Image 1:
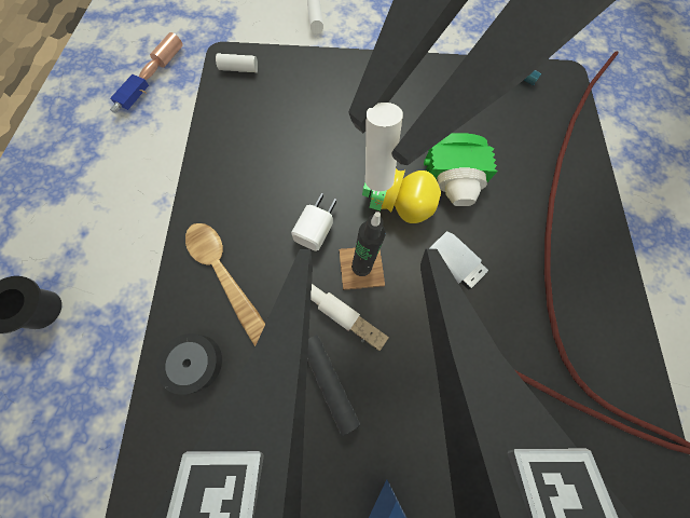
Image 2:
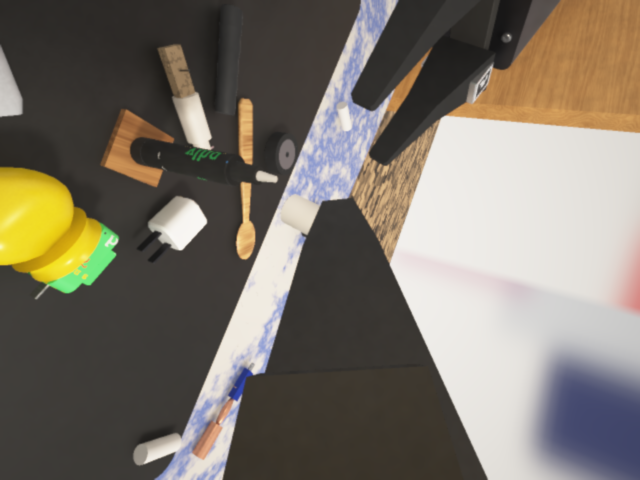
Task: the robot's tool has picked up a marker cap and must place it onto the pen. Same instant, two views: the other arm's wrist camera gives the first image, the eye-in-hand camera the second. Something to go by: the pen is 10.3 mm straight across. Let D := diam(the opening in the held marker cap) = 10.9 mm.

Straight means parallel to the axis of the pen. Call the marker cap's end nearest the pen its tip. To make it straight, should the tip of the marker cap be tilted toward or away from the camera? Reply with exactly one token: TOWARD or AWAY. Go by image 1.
AWAY

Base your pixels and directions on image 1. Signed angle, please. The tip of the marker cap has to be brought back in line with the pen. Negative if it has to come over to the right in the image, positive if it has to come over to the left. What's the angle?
7°

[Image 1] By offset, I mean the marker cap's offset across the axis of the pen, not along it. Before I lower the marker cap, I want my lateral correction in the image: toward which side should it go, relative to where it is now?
The right.

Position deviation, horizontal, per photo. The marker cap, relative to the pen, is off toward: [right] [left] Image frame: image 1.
Left

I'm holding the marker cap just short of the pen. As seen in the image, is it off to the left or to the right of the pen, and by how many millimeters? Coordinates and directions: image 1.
To the left, 3.8 mm

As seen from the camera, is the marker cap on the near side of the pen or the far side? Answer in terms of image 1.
far

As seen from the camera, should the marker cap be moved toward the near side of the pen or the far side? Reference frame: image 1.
near
